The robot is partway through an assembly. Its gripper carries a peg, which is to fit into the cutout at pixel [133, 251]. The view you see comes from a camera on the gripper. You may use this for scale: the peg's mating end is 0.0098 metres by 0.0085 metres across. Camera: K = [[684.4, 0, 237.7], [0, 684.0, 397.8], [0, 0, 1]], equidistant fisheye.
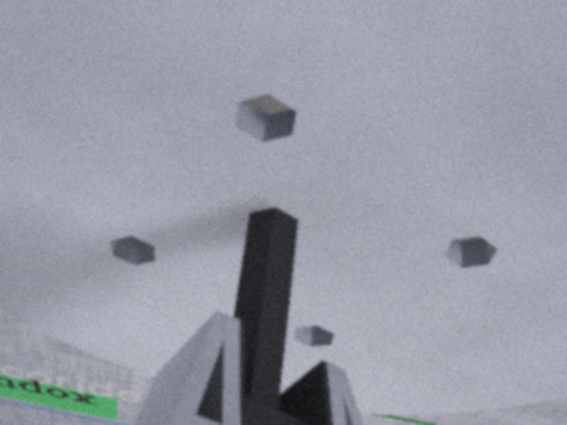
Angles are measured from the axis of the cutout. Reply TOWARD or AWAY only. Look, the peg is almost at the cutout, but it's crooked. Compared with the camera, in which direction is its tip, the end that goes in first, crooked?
AWAY

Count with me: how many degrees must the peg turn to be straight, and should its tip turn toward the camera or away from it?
2 degrees, toward the camera.

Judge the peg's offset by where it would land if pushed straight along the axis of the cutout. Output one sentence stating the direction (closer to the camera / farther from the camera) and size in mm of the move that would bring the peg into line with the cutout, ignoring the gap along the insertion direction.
Move it 19.7 mm farther from the camera.

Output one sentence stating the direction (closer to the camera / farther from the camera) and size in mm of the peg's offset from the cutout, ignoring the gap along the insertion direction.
The peg is 19.7 mm closer to the camera.

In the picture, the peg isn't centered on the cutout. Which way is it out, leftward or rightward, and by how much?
Rightward, 23.9 mm

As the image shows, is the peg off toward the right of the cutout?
Yes

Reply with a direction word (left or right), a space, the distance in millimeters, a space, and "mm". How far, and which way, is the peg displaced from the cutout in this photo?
right 23.9 mm
